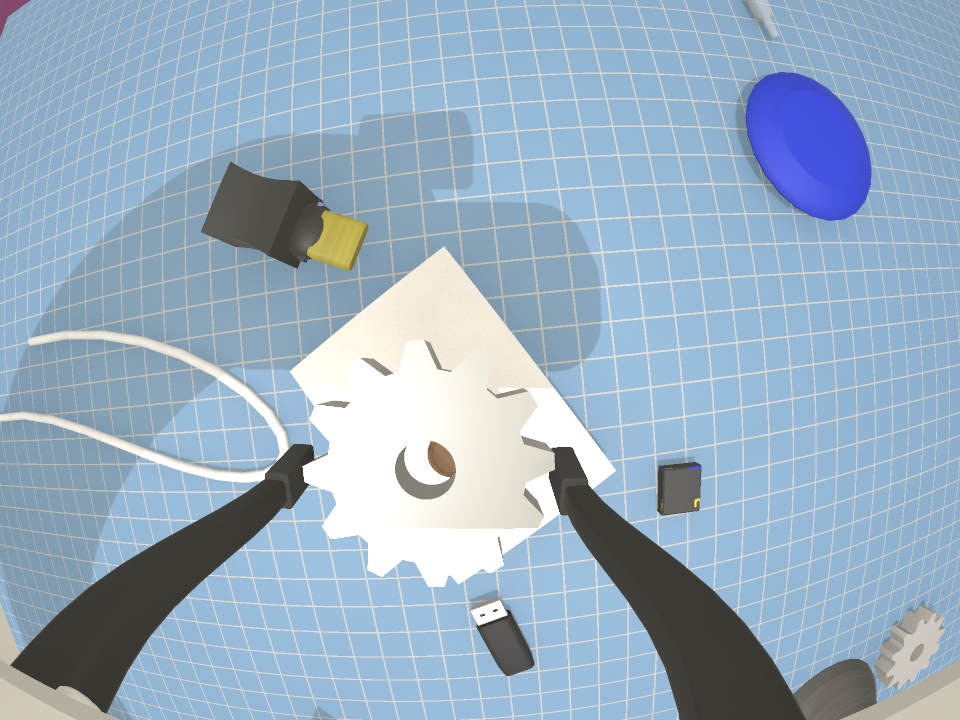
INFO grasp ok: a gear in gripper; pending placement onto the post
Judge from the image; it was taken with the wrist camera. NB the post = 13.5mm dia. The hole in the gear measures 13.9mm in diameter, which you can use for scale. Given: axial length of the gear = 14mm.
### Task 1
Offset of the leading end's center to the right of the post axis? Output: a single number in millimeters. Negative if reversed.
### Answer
-4.0
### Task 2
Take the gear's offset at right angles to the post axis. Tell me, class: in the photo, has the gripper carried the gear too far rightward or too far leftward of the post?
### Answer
It has carried it too far leftward.
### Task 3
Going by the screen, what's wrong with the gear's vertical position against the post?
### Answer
It's high
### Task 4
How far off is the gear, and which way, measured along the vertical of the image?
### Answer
1.7 mm toward the top
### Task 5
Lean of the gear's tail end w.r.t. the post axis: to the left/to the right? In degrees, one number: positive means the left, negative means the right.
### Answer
-1
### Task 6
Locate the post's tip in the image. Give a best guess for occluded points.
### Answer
(450, 455)
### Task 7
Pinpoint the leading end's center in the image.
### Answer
(431, 458)
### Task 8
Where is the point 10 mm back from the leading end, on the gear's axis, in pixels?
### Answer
(427, 466)
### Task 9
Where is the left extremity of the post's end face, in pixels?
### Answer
(433, 455)
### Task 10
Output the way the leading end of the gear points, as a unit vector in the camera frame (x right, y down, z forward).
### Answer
[0.00, 0.01, 1.00]
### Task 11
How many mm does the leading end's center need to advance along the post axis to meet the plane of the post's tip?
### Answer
Hard to tell from nearly end-on: roughly 9 to 24 mm. A side view would help.
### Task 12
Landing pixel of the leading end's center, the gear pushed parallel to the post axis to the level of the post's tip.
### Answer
(436, 449)
